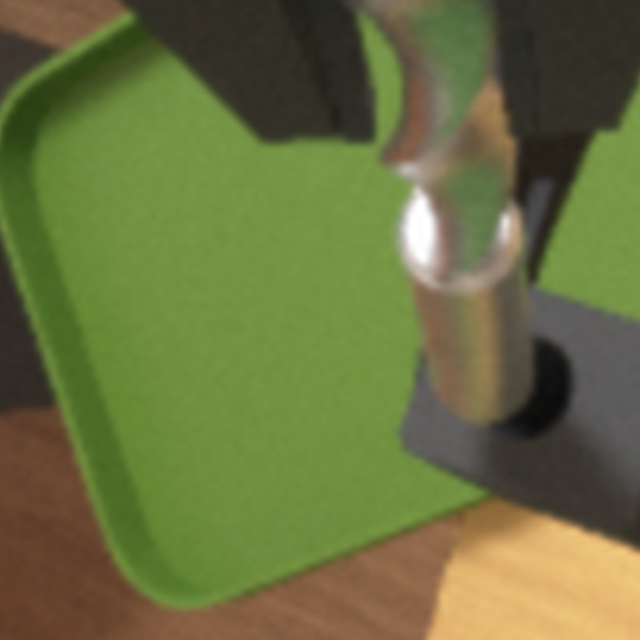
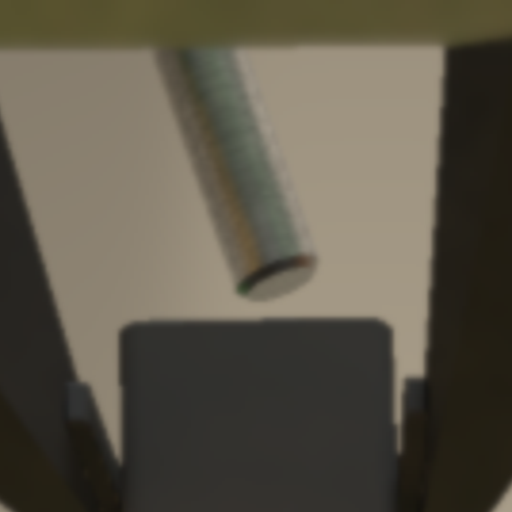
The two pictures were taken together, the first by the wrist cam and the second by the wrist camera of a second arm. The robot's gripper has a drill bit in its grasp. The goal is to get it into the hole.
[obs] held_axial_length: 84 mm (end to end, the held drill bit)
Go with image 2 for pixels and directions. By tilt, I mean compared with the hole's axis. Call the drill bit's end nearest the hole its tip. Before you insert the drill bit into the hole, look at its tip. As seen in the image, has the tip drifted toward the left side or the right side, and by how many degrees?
The right side, 19 degrees
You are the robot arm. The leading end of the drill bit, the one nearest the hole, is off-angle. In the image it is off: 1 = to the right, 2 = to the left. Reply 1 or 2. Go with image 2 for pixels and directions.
1
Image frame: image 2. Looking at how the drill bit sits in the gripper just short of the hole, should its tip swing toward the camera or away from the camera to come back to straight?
Its tip should swing 10° toward the camera.
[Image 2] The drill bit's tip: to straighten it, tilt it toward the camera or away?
Toward, by 10°.
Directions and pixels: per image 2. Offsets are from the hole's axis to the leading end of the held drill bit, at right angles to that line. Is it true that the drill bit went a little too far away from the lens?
Yes
